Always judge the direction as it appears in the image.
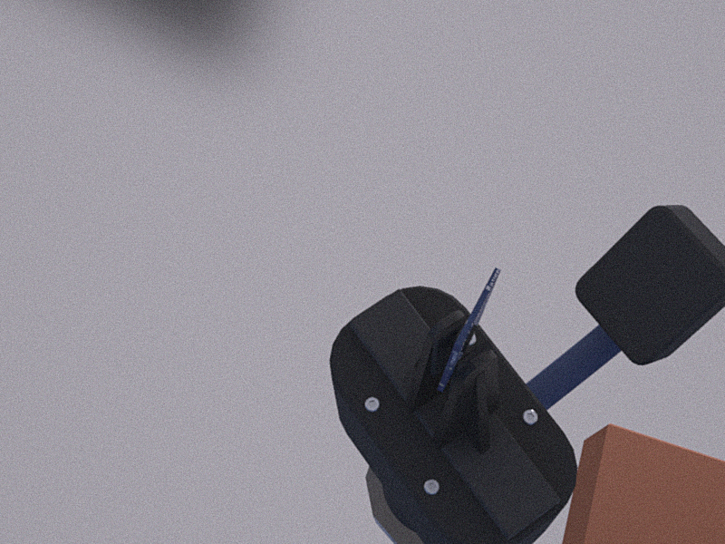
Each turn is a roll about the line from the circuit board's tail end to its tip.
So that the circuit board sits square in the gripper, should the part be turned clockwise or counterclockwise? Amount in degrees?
Clockwise, 27°

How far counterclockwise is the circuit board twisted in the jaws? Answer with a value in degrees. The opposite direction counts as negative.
27
